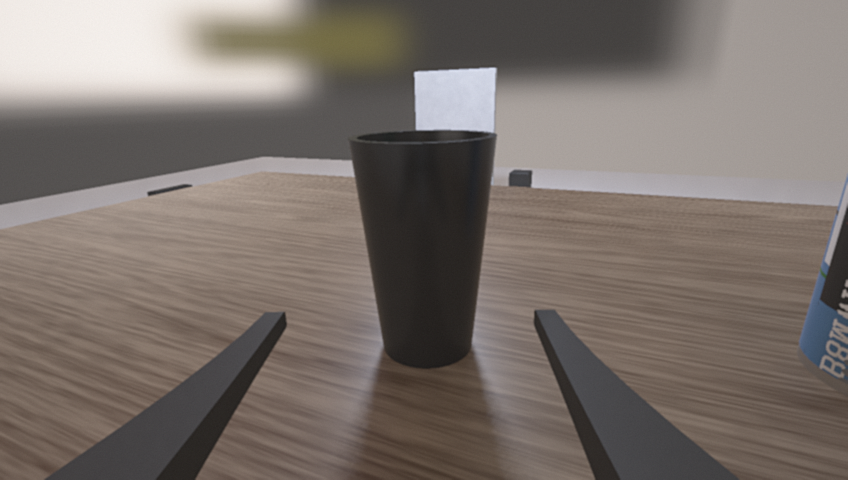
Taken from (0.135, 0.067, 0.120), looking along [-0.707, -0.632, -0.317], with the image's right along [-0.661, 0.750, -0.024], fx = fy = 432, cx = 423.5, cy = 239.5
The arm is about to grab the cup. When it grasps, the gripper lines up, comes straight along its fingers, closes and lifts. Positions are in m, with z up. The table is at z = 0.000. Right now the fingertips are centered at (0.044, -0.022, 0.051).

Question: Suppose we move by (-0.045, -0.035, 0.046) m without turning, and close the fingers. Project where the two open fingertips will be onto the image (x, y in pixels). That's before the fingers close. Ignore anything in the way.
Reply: (322, 155) and (516, 151)

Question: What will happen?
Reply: It's held firmly, and lifts cleanly.
